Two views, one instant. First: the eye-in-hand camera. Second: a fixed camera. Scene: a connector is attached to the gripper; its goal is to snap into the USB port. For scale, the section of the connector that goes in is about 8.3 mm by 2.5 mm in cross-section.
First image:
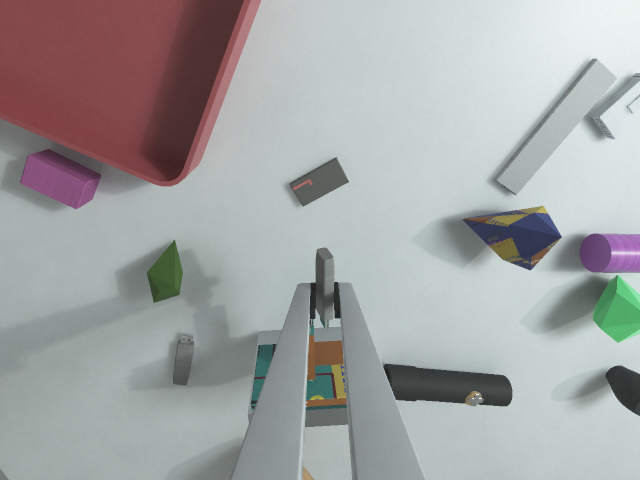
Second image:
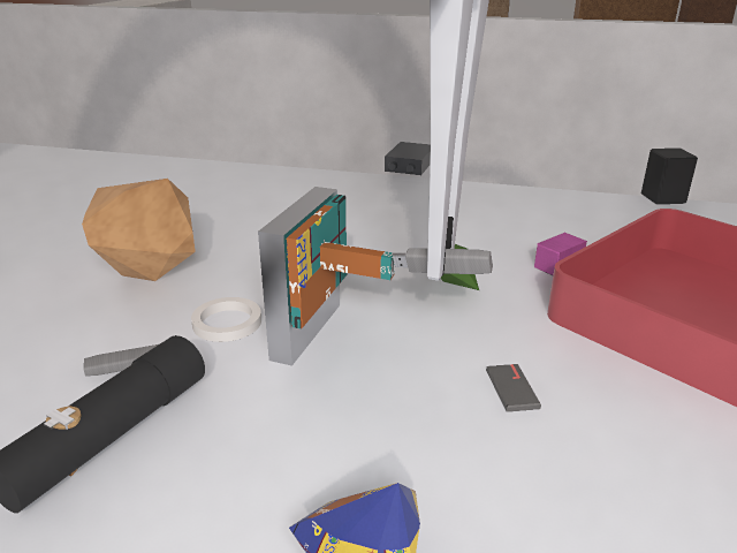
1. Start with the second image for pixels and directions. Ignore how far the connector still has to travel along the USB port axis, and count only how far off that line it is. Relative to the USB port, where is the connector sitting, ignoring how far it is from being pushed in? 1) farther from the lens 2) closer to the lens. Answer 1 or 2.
2

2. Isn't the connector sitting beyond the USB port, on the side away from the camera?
No

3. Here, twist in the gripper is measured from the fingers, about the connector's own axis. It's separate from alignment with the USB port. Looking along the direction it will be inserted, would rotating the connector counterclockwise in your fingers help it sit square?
No

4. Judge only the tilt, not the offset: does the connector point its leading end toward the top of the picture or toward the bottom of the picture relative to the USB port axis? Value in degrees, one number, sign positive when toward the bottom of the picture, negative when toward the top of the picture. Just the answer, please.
7.4

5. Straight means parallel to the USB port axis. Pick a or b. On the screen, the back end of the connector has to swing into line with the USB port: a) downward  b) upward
a

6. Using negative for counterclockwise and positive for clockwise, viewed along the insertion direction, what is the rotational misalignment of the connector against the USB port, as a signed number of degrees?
-17.9°

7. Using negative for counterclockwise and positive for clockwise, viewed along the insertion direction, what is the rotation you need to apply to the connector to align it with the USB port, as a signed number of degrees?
+17.9°

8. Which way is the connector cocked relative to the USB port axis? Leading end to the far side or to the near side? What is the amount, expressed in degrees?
4.3° to the far side
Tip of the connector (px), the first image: (324, 323)
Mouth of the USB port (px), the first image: (307, 320)
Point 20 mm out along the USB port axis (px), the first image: (306, 289)
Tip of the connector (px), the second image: (394, 260)
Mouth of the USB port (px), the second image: (392, 266)
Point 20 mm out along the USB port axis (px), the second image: (433, 273)
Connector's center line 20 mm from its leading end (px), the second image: (436, 261)
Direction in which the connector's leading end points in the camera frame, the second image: [-0.93, -0.03, 0.37]
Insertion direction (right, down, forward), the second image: [-0.94, -0.16, 0.30]
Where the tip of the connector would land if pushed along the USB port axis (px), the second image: (387, 258)
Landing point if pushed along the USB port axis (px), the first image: (324, 329)

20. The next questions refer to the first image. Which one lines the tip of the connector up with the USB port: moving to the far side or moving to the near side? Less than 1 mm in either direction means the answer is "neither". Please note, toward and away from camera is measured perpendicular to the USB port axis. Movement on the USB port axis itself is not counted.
Far side

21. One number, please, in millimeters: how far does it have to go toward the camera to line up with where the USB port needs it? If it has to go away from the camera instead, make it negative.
-8 mm
